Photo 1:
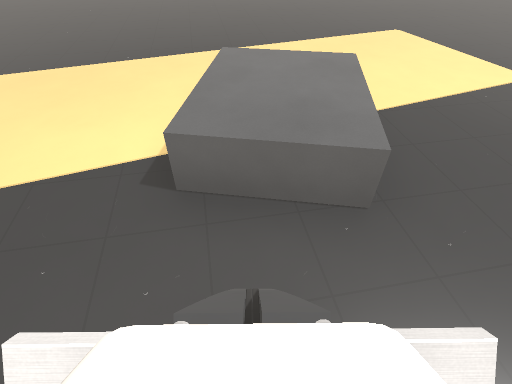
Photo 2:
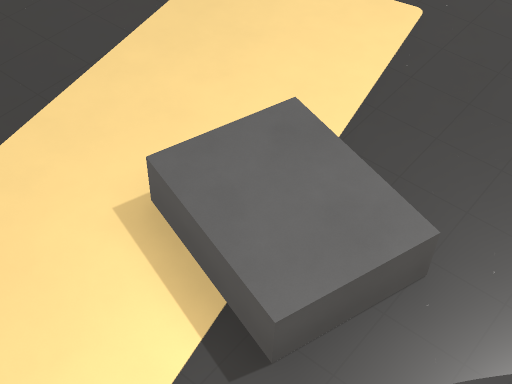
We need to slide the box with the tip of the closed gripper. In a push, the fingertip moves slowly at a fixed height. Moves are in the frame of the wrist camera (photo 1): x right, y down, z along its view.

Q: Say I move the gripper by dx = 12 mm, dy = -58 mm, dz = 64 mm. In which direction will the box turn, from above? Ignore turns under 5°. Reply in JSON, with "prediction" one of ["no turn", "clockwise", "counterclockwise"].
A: {"prediction": "no turn"}

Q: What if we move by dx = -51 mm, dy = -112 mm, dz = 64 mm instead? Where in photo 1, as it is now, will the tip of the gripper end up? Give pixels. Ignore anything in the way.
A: (171, 78)
